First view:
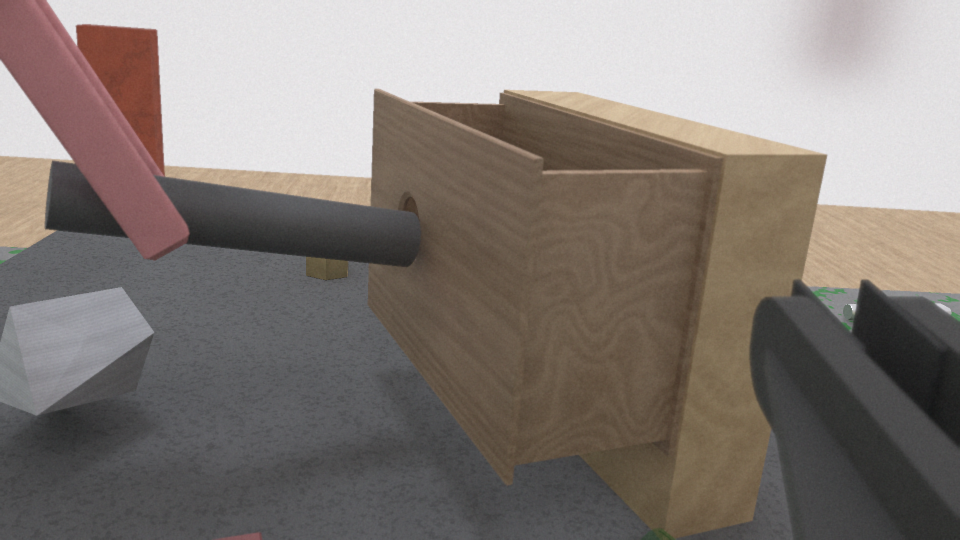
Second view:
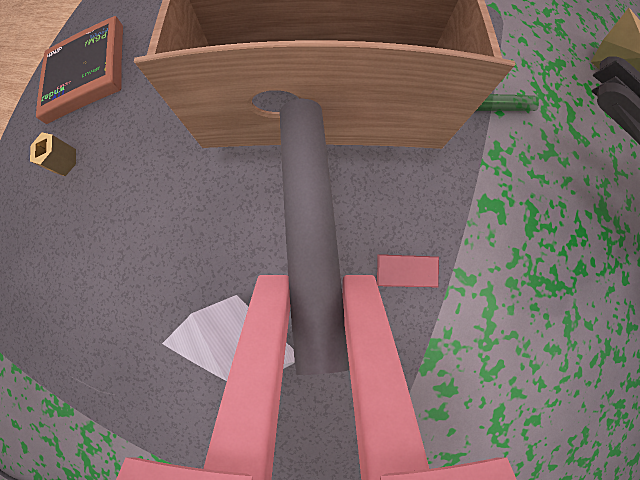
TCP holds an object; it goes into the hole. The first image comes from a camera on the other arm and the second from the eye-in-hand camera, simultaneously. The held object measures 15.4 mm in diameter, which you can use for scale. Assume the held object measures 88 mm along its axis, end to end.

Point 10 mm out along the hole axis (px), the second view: [275, 129]
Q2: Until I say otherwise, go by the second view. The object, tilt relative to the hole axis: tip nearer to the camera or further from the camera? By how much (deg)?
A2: 11° further
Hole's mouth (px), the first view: [408, 228]
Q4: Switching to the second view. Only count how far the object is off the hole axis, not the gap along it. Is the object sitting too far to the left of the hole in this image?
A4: No
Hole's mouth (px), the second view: [276, 105]
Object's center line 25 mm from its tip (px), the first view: [321, 228]
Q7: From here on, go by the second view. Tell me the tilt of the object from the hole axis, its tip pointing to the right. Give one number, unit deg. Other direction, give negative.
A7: -4
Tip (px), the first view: [408, 239]
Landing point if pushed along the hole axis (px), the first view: [417, 239]
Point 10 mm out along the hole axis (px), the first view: [374, 229]
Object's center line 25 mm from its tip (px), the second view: [305, 171]
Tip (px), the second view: [300, 112]
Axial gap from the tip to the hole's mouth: 3 mm
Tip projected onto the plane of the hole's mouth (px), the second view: [300, 105]
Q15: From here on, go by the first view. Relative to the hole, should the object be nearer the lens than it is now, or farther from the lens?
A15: Farther
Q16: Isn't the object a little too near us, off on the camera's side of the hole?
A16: Yes
